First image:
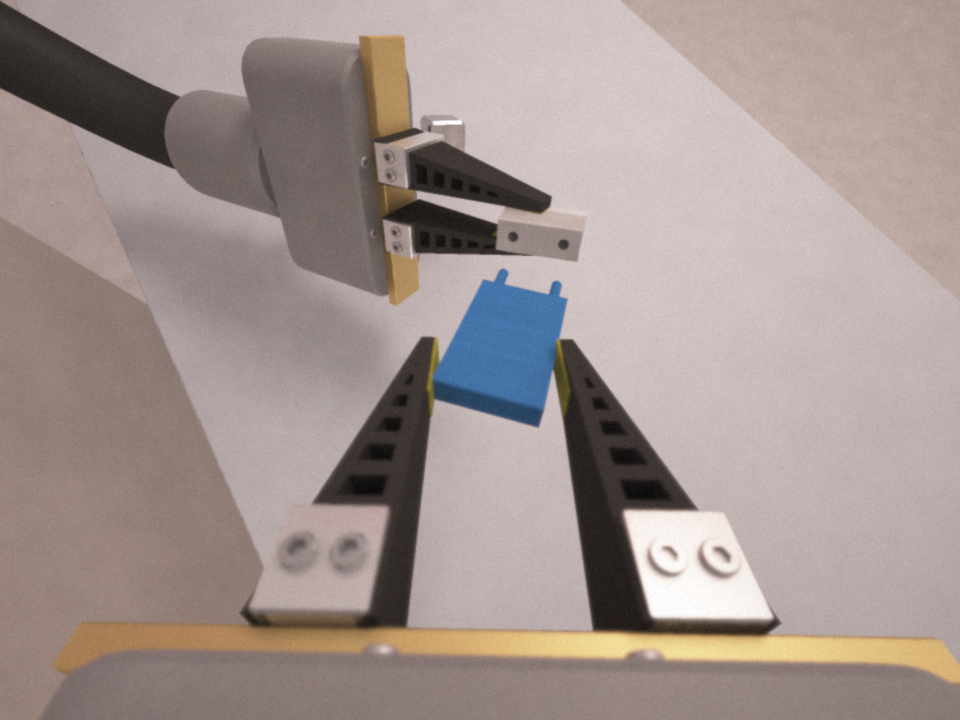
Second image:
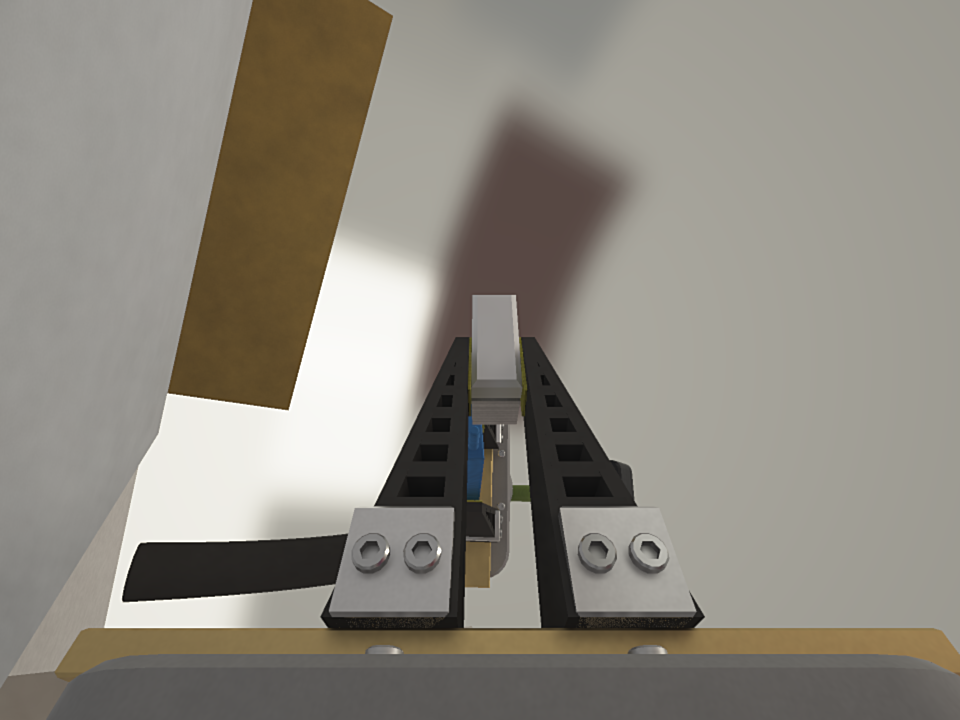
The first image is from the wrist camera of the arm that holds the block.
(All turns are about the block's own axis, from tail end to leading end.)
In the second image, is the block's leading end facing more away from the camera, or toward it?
toward
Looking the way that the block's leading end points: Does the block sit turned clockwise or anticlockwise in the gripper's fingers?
clockwise
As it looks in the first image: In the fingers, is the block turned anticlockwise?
no
